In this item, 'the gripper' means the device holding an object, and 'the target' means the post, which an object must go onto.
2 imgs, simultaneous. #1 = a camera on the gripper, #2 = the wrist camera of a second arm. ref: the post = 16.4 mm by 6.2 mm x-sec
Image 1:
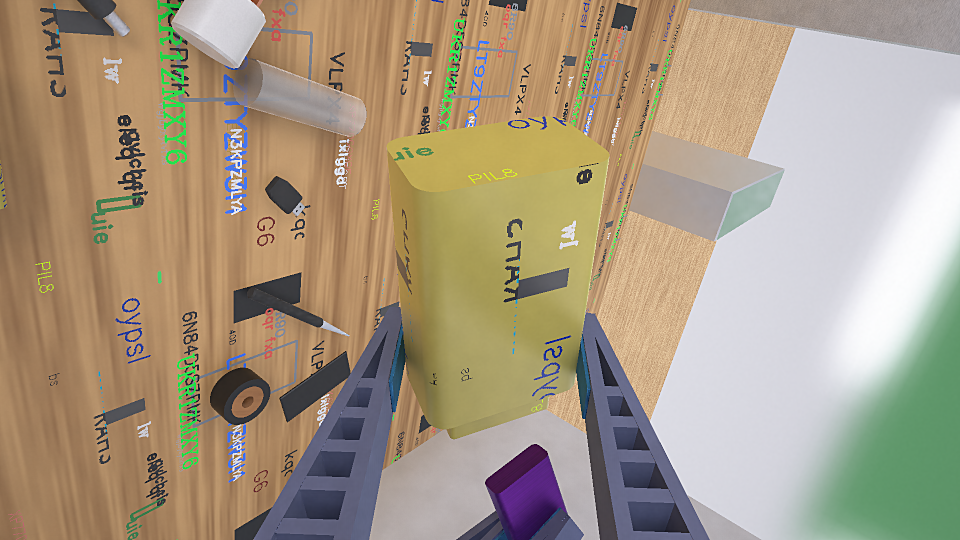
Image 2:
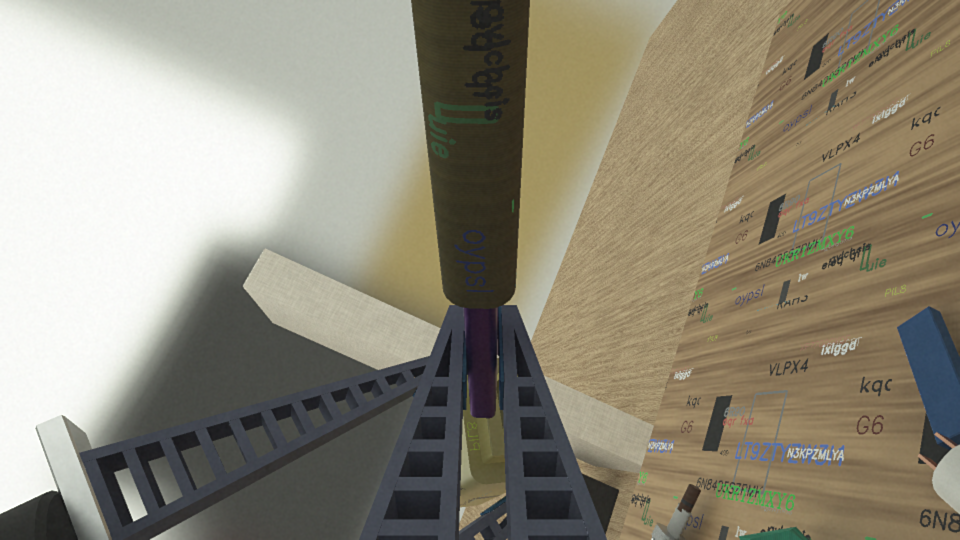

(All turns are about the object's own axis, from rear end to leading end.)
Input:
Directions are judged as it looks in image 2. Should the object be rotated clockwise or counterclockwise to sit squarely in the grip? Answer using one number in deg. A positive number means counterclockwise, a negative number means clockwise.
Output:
25

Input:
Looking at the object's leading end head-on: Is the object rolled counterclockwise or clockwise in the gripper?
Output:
clockwise

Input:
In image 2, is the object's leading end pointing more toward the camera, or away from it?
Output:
toward
